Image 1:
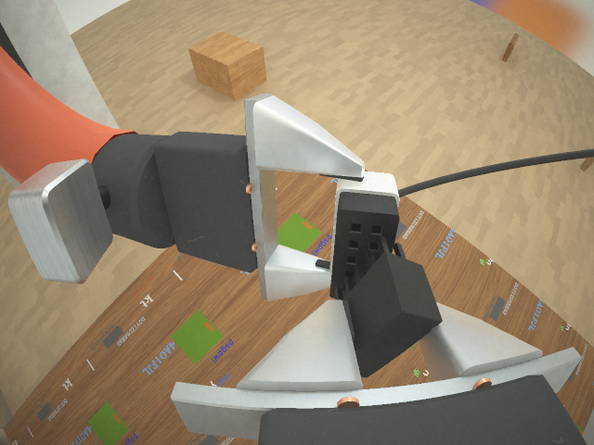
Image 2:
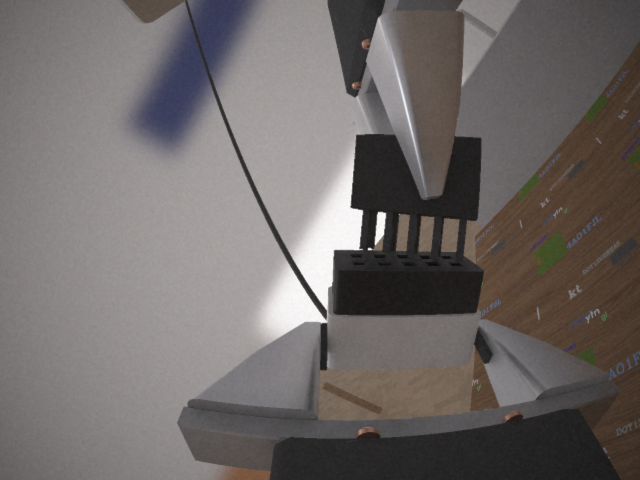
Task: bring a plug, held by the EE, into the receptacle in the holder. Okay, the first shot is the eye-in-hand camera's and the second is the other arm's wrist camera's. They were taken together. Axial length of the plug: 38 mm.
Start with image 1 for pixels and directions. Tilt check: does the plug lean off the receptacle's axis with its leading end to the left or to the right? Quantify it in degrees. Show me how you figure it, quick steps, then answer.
Leading end at [366, 268]
30 mm back along its center line: [378, 330]
If it were straight, that would be at [365, 326]
The difference has a component of 13.5 px to the right
At about 2.91 px/mm, that's 13.5 / 2.91 = 4.6 mm
Its back end leans asin(4.6 / 30) = 9° that way, so its leading end points to the left
Answer: 9° left
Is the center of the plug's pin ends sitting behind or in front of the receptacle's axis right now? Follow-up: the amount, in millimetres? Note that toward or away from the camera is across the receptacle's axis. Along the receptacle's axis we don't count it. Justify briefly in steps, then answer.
Image 1: leading end at [366, 268], receptacle at [361, 261]
Image 2: leading end at [412, 254], receptacle at [406, 260]
Let g be the gap along the axis, d the offset away from image 1's camera, and s the offset to the right in image 1
s ≈ 2.0 mm
In image 1 it looks 2.9 mm out along the axis: 0.65 g + 0.76 d - 0.01 s = 2.9
In image 2 it looks 2.1 mm out along the axis: 0.96 g + 0.1 d + 0.25 s = 2.1
Solving: g = 1.4 mm, d = 2.7 mm
Answer: 2.7 mm behind
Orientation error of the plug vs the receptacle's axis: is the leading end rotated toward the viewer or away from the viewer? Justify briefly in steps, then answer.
Leading end at [366, 268]
30 mm back along its center line: [378, 330]
If it were straight, that would be at [365, 326]
The difference has a component of 4.1 px away from the viewer
At about 1.75 px/mm, that's 4.1 / 1.75 = 2.3 mm
Its back end leans asin(2.3 / 30) = 4° that way, so its leading end points toward the viewer
Answer: Toward
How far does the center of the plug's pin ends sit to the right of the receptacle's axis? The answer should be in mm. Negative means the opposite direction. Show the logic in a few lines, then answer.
Leading end at [366, 268], receptacle at [361, 261]
Gap along the axis ≈ 1.3 mm
Pushed straight in, it lands at [366, 266]
Its miss has a component of 4.9 px to the right
Scale that way ≈ 2.42 px/mm
Offset = 4.9 / 2.42 = 2.0 mm
Answer: 2.0
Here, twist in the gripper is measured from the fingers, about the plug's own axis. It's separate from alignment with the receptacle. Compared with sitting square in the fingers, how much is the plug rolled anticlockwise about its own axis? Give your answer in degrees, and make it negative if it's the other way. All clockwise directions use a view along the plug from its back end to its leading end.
-25
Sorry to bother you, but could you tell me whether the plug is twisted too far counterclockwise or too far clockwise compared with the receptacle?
Clockwise
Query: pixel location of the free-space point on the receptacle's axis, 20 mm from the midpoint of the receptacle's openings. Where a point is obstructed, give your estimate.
[360, 297]
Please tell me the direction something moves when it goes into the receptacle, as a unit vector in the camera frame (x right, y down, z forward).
[0.17, -0.53, 0.83]
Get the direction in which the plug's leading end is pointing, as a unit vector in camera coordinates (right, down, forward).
[0.01, -0.59, 0.81]
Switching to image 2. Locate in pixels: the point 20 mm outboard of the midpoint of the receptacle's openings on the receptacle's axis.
[411, 199]
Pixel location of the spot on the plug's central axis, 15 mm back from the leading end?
[416, 209]
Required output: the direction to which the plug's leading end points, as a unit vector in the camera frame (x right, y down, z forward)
[-0.09, 0.99, 0.05]
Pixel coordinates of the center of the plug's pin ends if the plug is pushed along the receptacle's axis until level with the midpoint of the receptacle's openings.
[411, 258]
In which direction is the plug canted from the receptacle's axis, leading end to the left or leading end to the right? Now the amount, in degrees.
1° left
